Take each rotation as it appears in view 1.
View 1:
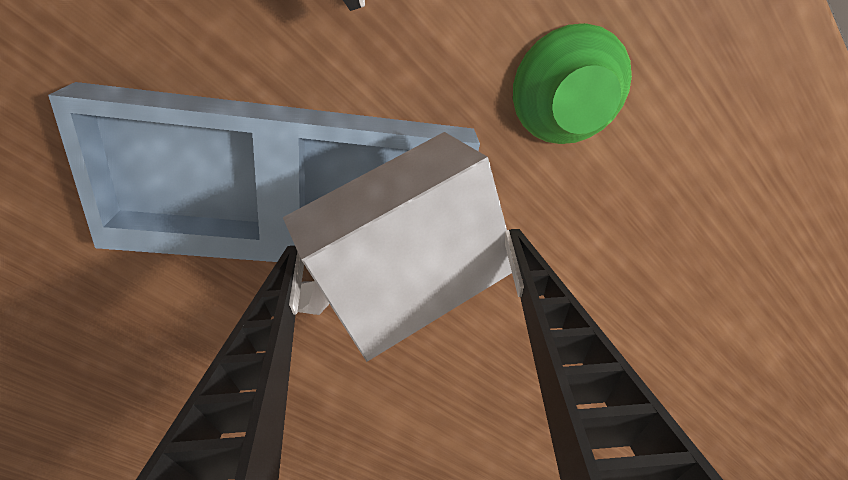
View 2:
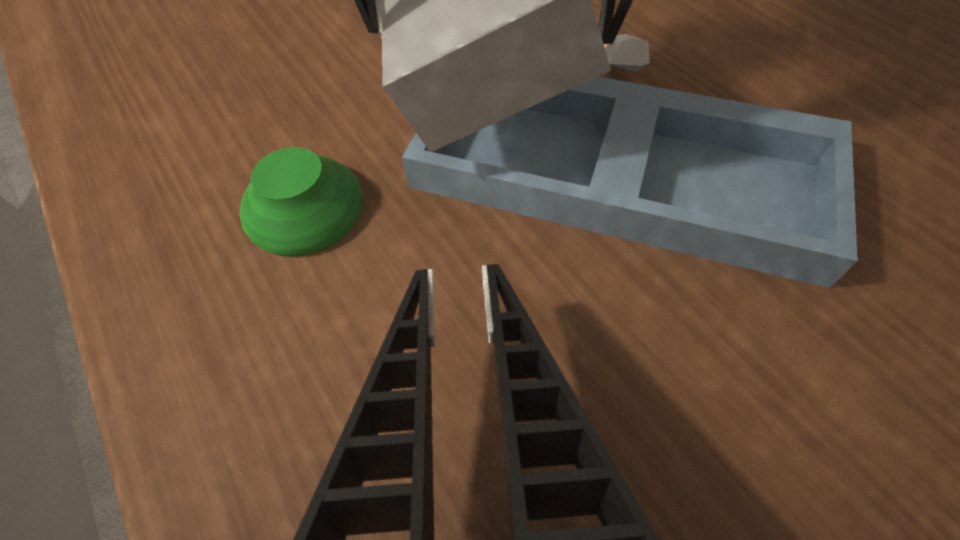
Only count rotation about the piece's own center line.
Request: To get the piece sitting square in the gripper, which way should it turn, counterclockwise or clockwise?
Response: Clockwise
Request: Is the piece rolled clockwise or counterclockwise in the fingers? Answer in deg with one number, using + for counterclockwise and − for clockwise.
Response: 16
